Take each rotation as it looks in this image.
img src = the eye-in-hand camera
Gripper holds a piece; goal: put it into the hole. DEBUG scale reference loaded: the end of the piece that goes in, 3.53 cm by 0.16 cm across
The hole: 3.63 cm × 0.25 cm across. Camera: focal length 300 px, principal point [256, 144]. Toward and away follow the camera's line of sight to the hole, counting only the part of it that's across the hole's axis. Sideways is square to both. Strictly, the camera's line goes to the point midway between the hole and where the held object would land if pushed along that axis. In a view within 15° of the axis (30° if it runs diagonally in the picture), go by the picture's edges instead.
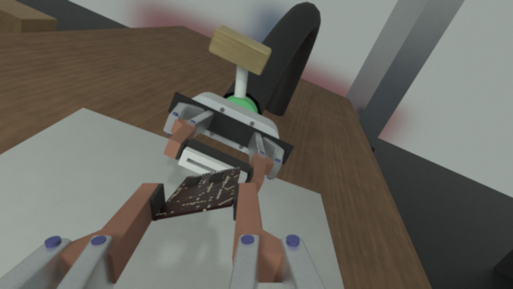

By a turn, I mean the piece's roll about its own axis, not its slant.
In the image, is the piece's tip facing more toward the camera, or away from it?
Away

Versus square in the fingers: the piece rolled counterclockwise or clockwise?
Counterclockwise

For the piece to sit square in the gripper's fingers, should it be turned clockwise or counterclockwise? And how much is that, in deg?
Clockwise, 11°
